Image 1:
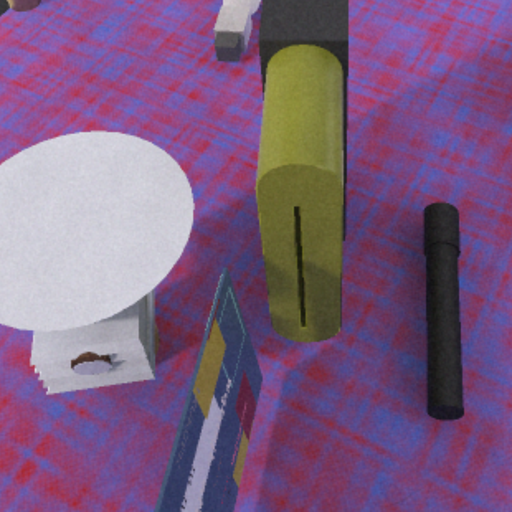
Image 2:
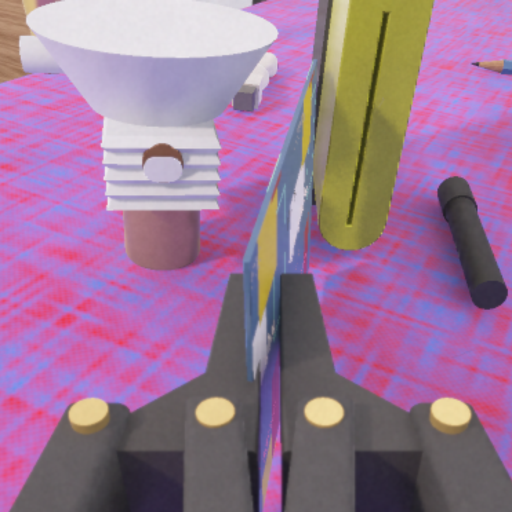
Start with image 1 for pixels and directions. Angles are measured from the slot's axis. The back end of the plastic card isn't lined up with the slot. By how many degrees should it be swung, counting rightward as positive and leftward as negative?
+8.1°
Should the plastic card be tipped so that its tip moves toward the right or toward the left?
Its tip should move toward the left.
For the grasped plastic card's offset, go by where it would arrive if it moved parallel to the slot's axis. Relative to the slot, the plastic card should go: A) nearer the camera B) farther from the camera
A
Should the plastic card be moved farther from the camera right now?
No
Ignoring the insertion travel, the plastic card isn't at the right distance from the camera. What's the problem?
It's too far from the camera.
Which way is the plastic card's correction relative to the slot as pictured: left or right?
Right
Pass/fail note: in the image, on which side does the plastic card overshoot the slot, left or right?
Left
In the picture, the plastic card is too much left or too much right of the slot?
Too much left
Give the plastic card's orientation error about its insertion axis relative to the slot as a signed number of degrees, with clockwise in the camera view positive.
-4.7°
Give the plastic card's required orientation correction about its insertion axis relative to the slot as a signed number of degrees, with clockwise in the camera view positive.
4.7°
